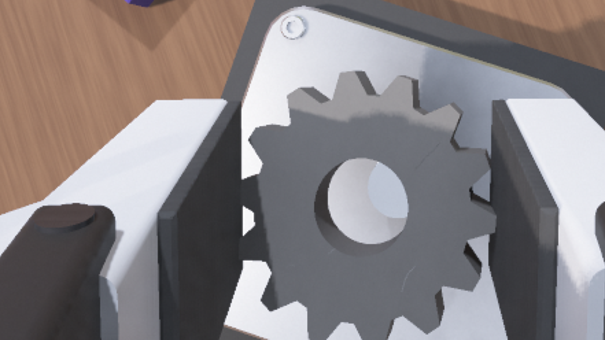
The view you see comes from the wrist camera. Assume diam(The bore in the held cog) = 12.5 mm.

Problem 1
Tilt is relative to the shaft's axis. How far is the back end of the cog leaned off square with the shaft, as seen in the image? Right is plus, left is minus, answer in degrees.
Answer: -5°
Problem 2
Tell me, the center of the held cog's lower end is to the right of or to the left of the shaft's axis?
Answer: Left
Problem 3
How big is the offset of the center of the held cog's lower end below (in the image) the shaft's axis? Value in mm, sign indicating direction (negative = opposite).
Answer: -2.5
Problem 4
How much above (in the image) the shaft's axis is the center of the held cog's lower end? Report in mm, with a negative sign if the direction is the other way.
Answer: 2.5
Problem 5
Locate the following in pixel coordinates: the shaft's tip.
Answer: (398, 186)
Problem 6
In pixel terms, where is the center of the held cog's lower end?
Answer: (371, 197)
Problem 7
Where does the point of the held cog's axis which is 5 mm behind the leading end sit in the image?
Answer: (364, 203)
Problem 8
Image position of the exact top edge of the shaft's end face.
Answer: (398, 155)
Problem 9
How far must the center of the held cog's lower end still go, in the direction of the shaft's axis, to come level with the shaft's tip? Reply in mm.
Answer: Can't tell exactly from nearly end-on: about 19 to 35 mm. A look from the side would help.
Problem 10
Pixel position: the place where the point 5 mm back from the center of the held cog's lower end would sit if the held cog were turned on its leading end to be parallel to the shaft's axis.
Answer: (368, 203)
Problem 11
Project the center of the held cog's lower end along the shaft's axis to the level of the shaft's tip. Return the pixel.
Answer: (383, 172)
